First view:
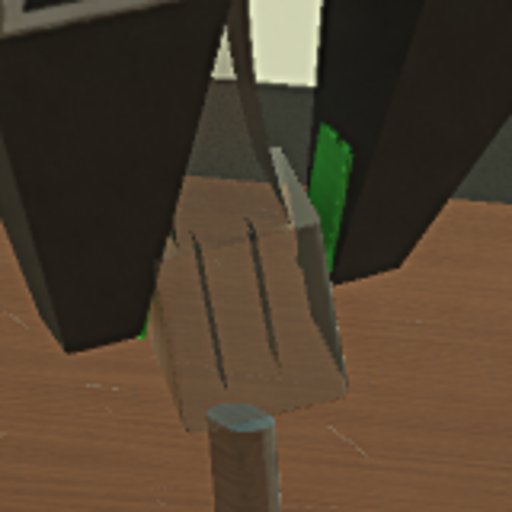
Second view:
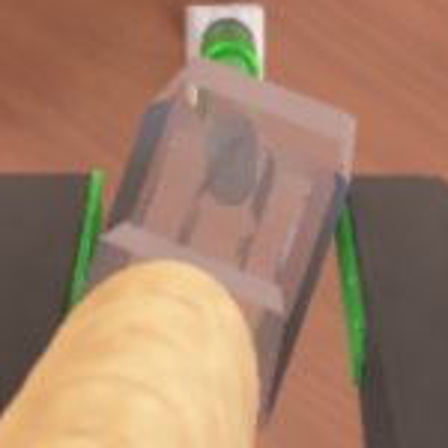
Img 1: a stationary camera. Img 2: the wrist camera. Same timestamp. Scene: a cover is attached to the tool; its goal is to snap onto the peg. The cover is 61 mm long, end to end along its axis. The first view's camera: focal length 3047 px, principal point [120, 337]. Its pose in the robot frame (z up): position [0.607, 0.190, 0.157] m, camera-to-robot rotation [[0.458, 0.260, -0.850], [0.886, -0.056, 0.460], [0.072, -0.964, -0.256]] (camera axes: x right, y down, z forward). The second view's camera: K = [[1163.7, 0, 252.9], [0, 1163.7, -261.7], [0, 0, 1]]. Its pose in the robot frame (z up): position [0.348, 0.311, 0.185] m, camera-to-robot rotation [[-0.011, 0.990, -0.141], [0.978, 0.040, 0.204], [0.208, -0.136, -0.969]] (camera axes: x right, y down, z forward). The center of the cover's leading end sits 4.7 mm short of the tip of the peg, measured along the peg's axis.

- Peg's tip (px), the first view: [240, 417]
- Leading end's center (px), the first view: [249, 373]
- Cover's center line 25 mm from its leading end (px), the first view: [203, 129]
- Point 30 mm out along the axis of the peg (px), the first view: [215, 109]
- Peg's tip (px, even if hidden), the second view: [231, 158]
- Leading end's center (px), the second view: [237, 188]
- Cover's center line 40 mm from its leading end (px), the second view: [139, 421]
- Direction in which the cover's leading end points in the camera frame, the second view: [0.11, 0.08, 0.99]
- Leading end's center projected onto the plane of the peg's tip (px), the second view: [237, 175]
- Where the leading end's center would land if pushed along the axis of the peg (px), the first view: [253, 419]
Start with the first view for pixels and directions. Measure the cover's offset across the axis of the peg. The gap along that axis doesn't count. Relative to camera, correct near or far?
Far
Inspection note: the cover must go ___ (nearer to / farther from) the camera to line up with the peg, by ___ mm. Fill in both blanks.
Farther from, 1.0 mm
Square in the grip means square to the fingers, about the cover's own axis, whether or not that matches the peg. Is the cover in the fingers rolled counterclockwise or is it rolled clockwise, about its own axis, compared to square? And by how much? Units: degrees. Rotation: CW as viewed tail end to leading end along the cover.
Clockwise, 19°
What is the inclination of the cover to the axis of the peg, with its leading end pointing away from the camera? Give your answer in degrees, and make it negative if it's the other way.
7
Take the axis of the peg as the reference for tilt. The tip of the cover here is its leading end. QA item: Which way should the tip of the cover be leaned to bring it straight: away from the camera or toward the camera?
The tip should be leaned 7° toward the camera.
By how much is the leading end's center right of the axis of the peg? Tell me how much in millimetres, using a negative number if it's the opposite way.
1.2
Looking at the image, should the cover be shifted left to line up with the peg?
Yes
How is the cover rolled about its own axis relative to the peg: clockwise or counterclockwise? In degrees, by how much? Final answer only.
Clockwise, 19°
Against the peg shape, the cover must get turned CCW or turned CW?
CCW
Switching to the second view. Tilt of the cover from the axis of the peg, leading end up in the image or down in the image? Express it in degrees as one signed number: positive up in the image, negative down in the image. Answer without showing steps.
4
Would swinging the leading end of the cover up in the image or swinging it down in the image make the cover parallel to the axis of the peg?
Down
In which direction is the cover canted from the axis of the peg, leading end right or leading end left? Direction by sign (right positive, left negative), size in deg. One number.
8
